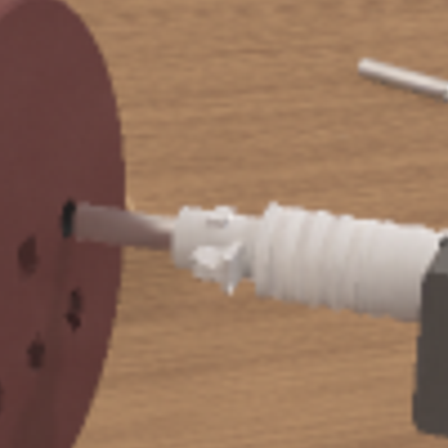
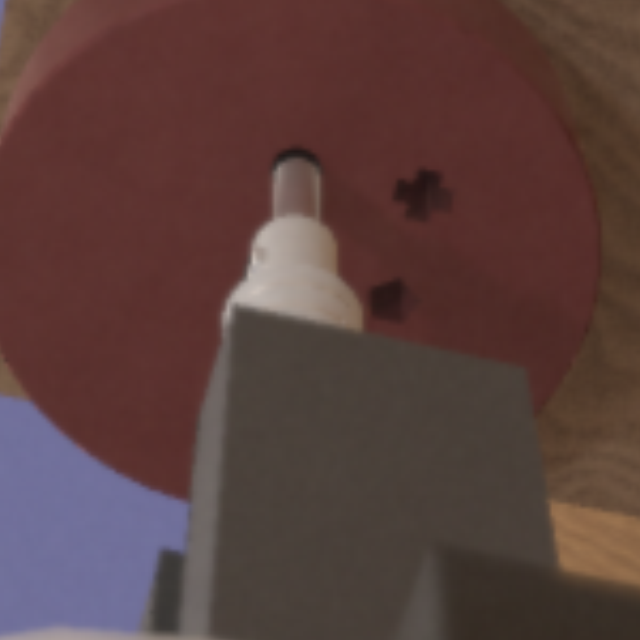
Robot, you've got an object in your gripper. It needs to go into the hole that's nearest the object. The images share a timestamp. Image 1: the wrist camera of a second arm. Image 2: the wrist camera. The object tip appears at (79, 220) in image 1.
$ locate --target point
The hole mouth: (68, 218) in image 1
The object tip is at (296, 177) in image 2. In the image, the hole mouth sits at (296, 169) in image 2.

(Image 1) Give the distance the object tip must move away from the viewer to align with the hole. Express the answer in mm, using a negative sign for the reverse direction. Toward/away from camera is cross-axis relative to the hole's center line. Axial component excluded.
-0.1
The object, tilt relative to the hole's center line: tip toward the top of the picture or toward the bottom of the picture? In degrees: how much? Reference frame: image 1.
0 degrees
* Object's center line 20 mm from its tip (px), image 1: (220, 243)
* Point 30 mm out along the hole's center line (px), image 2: (292, 338)
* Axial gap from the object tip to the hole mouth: 1.6 mm
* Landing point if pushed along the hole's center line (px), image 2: (297, 169)
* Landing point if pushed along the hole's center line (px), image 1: (68, 219)
